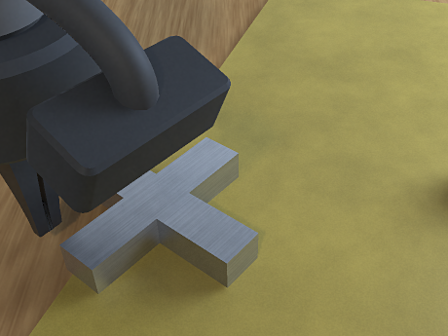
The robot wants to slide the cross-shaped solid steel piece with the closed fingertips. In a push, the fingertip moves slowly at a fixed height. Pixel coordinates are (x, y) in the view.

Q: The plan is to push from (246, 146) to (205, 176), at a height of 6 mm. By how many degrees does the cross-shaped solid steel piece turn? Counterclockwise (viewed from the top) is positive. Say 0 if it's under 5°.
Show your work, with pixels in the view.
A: In the view, it goes mostly left.
The center of mass is at (157, 207). Projected to the push's height, it's at (158, 211).
The push's line passes through the center of mass.
Pushing left, through the center of mass, slides it with almost no turn.
Answer: 0
